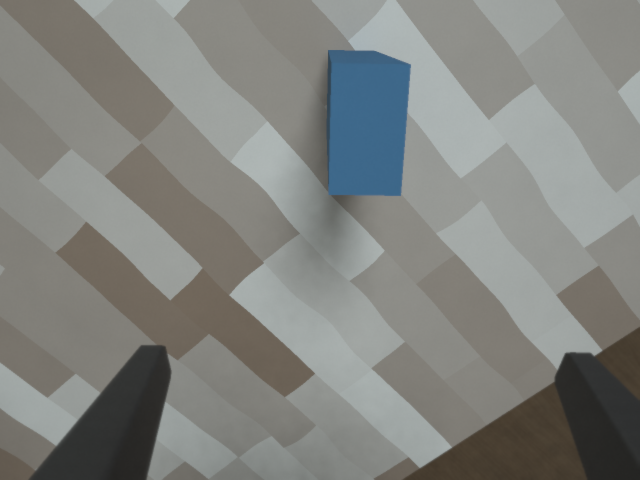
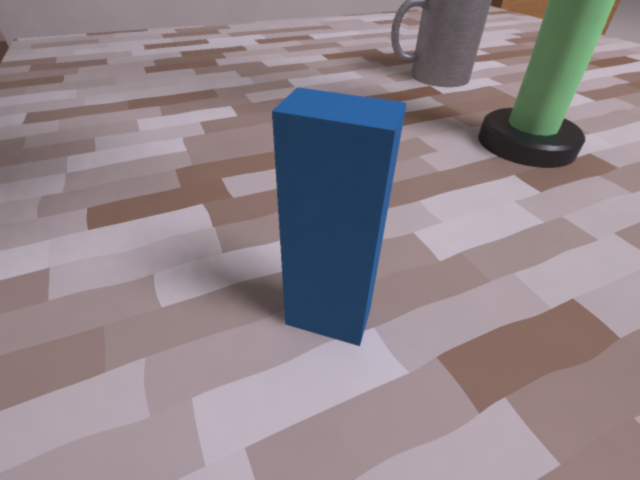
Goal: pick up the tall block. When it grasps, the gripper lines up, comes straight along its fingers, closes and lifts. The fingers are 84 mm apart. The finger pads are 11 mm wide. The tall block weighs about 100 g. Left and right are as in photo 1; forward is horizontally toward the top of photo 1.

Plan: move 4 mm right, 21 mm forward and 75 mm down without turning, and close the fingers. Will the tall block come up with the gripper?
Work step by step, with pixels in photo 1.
Open fingertips: [236, 174] and [488, 178]
Their height above the table: 114 mm
Way in: clear.
The fingers overlap it by 5 mm from their tips.
Width at the pads: 23 mm
Once gripped, the pads press on it head-on.
Weight: about 100 g
Center of mass: [356, 107]
The pads can hold that.
Answer: Yes

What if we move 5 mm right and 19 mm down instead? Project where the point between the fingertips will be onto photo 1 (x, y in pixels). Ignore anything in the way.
[378, 316]

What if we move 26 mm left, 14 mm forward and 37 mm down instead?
[260, 238]

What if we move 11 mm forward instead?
[365, 318]

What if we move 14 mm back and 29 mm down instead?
[354, 344]
